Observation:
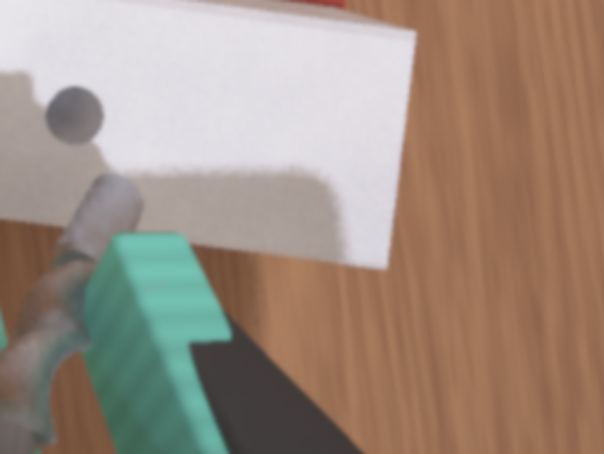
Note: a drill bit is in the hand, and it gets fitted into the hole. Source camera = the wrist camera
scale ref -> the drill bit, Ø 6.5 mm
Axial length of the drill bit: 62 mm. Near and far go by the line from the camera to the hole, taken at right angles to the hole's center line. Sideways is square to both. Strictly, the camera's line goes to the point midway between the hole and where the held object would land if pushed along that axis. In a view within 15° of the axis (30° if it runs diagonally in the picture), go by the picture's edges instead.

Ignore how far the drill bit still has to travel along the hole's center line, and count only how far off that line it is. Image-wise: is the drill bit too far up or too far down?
Too far down
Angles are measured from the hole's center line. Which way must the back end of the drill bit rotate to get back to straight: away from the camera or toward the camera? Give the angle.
Away from the camera, 30°
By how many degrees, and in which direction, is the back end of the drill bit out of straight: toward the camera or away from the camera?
30°, toward the camera
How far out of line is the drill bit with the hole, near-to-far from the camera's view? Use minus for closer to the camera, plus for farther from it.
+5 mm
